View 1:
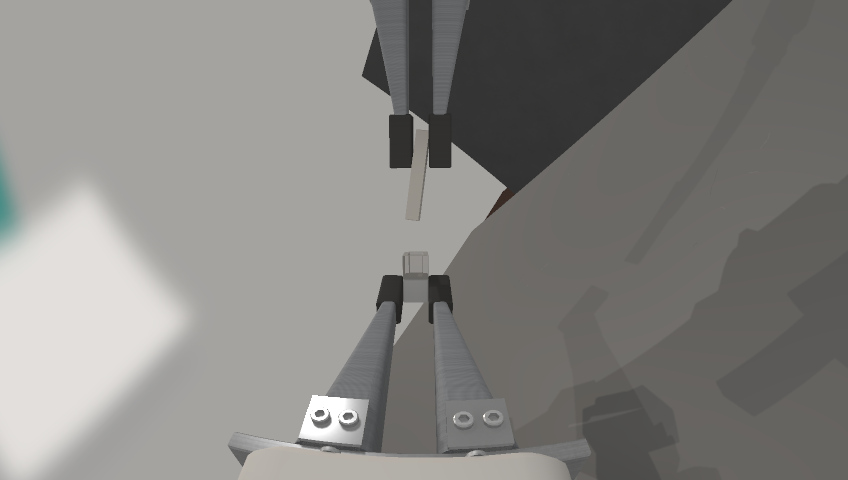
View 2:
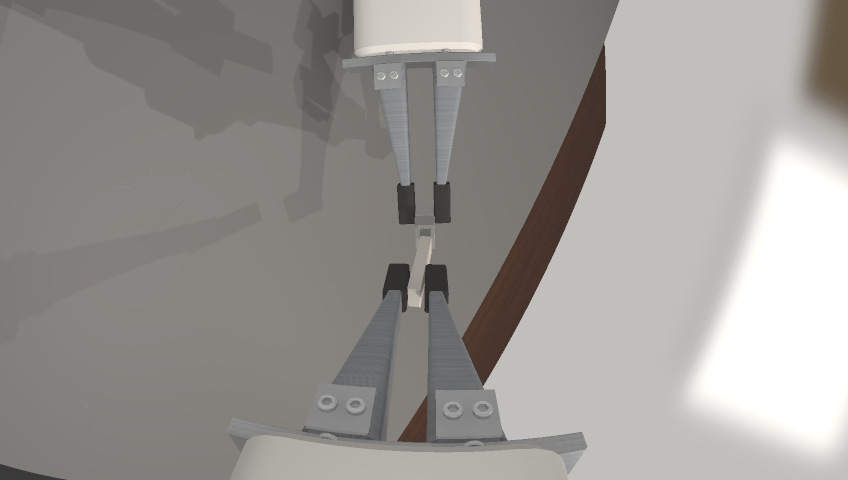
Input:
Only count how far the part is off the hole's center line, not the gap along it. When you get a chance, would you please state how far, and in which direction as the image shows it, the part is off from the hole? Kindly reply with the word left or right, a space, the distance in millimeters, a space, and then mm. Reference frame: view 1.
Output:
left 1.5 mm
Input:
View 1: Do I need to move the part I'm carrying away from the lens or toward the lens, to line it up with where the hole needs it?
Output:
I need to move it away from the lens.
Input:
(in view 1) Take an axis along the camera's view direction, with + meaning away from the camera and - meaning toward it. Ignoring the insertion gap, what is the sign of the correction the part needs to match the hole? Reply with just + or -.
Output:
+
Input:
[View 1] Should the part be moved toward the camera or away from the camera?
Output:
away from the camera
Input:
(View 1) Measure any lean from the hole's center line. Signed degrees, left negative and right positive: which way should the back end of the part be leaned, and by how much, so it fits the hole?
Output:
-7°
